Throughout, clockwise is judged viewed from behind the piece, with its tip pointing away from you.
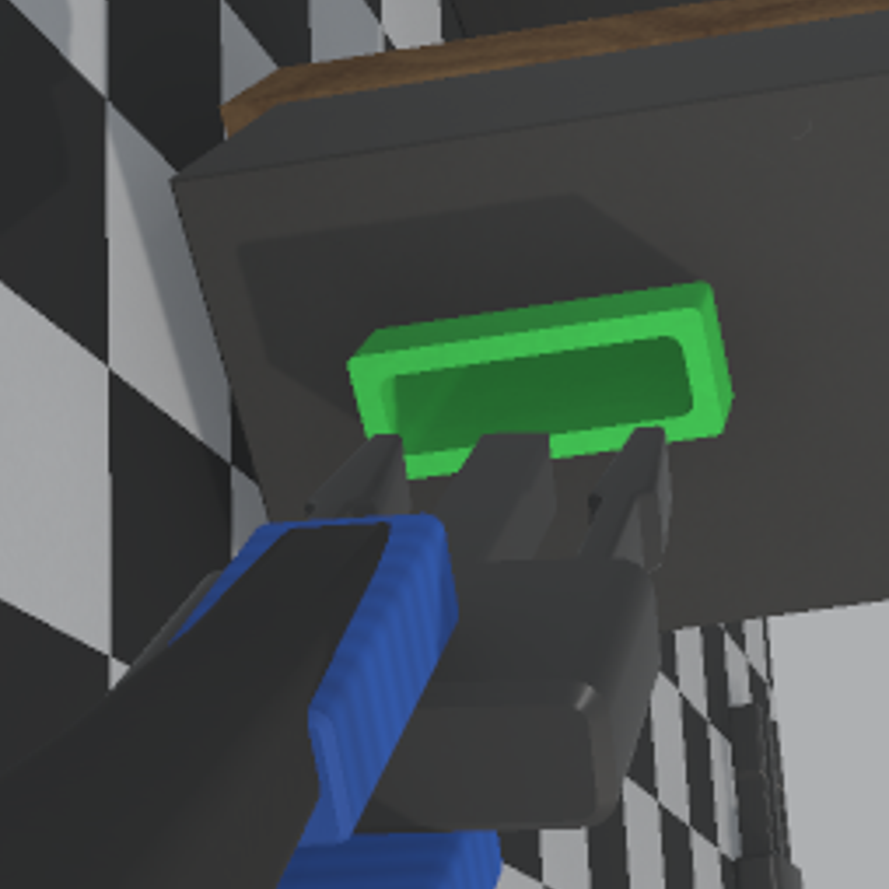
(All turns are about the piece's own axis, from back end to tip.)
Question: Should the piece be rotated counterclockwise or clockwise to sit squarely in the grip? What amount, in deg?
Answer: Counterclockwise, 2°
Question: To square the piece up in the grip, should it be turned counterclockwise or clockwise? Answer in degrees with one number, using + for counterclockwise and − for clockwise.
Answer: +2
